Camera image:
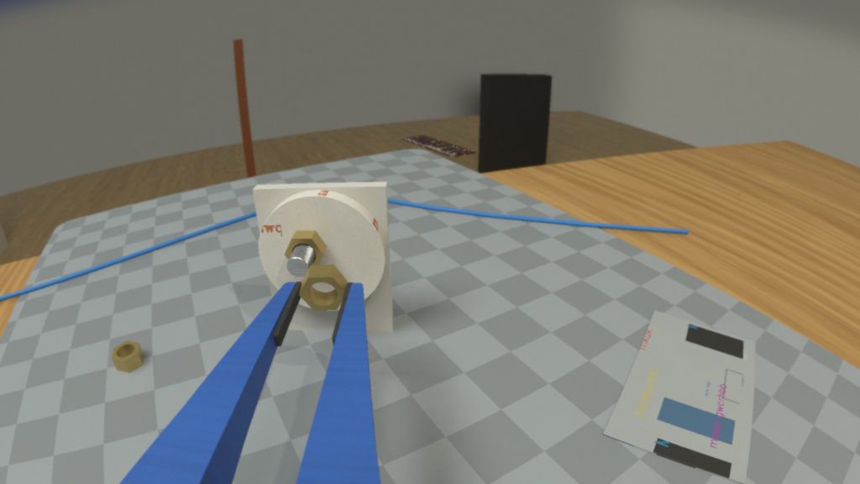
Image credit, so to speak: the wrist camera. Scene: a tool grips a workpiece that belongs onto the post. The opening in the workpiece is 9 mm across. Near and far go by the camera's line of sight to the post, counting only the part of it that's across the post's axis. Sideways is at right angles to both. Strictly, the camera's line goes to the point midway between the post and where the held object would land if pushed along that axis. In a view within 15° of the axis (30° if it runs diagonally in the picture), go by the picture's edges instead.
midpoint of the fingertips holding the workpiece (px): (324, 287)
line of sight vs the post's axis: 34°
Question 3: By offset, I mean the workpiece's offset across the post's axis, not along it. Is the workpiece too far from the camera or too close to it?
Too close to the camera, by 5.7 mm.
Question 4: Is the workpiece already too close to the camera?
Yes
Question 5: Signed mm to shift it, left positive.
10.0 mm
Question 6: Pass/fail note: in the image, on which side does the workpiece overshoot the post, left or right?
Right
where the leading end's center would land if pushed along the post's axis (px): (329, 267)
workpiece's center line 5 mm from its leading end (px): (323, 290)
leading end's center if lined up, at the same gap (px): (290, 281)
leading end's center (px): (324, 281)
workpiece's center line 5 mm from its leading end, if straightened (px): (321, 289)
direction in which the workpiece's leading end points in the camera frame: [-0.11, -0.52, 0.85]
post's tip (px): (297, 267)
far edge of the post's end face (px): (293, 276)
